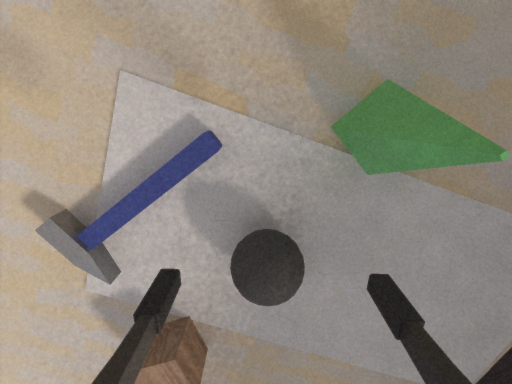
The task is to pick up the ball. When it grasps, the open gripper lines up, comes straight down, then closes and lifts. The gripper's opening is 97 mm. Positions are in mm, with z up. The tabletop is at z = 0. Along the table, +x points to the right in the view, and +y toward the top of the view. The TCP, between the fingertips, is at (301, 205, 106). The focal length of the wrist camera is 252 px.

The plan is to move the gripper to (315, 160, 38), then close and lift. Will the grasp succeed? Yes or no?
Yes

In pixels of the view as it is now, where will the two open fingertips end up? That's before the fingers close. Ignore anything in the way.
(226, 269) and (343, 272)
